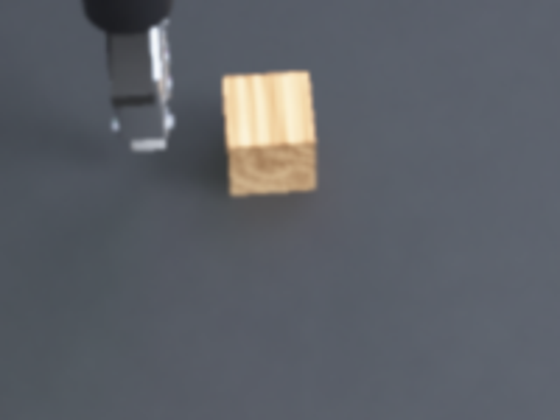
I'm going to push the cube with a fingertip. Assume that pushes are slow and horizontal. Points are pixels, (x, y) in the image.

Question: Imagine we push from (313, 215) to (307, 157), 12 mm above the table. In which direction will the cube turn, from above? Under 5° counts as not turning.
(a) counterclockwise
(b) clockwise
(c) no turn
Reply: a
